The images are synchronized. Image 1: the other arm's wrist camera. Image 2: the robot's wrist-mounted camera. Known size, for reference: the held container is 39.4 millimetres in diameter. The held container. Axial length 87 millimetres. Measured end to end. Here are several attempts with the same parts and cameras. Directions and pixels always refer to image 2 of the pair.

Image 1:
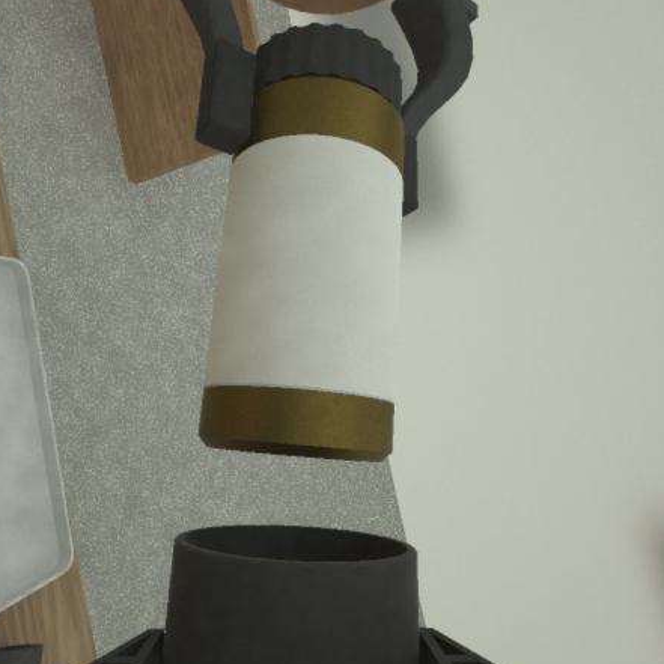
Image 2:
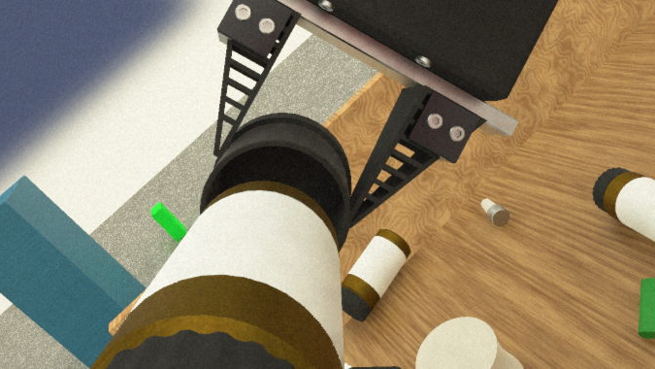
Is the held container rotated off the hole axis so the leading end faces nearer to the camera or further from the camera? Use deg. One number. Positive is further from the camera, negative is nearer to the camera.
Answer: 3
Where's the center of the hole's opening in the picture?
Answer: [274, 214]
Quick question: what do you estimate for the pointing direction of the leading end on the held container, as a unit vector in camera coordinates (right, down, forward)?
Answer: [0.06, -0.12, 0.99]
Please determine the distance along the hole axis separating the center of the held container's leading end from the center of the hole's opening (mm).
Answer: 16 mm

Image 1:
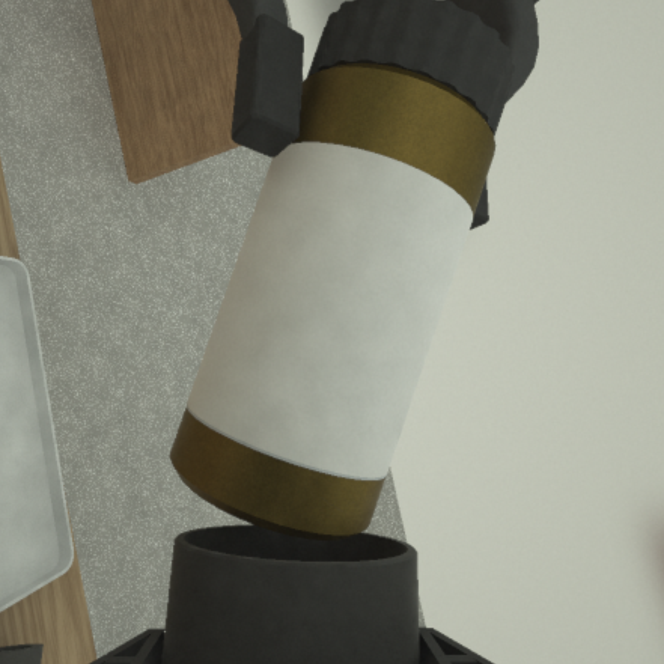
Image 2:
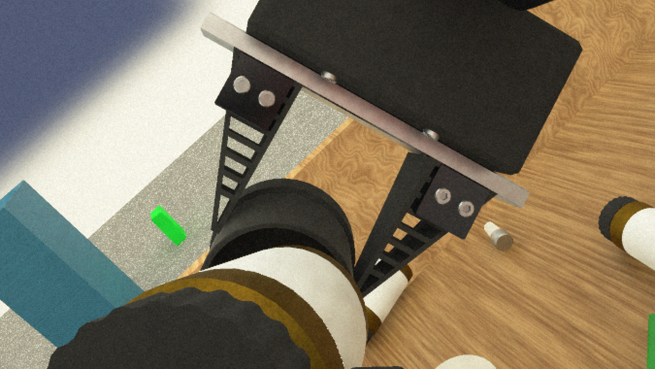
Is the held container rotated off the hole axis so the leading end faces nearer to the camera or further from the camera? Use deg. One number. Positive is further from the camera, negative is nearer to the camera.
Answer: 19
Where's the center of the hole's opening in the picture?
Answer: [275, 297]
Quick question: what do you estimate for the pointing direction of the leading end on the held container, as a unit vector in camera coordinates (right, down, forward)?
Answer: [0.17, 0.17, 0.97]
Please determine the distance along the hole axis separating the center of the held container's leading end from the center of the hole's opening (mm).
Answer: 8 mm

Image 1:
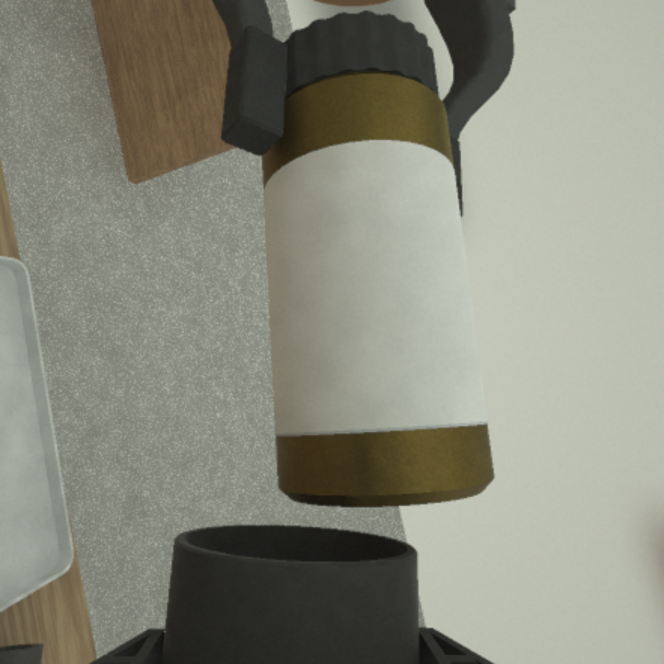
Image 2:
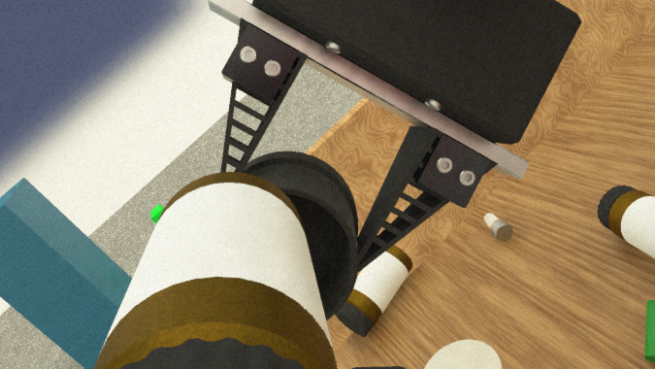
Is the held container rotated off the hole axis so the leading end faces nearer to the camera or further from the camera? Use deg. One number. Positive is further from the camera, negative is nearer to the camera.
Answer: 2
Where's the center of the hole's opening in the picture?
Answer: [280, 262]
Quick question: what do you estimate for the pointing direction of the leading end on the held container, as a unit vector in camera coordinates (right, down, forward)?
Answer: [-0.08, -0.17, 0.98]
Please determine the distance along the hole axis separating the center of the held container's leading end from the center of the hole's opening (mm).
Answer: 10 mm
